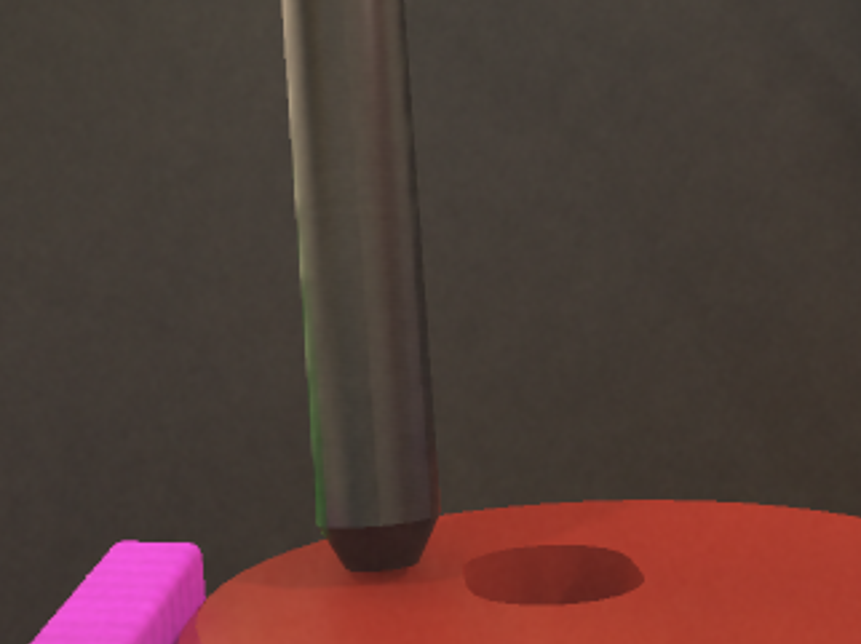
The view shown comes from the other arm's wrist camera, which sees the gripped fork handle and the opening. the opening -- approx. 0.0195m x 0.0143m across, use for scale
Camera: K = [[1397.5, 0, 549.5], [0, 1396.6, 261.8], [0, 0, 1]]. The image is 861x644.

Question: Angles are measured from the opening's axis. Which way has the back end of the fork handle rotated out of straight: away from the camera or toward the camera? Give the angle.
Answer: Away from the camera, 4.9°
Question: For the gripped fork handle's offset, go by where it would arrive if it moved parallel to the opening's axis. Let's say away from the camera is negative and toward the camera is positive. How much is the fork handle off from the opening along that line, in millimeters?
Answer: -3.3 mm
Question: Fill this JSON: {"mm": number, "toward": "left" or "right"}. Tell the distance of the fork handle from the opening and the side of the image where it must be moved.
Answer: {"mm": 14.0, "toward": "right"}
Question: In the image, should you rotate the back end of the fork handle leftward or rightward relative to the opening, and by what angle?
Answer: Rightward, 1.5°
